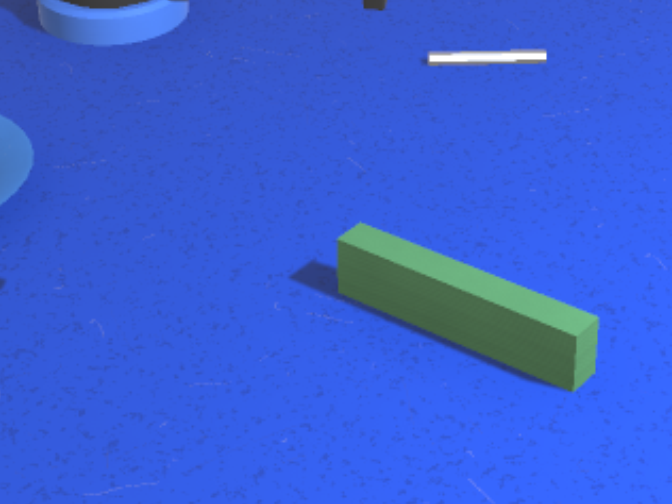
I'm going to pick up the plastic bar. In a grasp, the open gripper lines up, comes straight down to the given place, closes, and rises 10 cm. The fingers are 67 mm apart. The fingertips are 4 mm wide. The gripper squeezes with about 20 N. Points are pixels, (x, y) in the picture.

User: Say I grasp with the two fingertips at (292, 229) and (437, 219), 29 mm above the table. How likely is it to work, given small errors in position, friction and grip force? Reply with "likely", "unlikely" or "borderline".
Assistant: unlikely
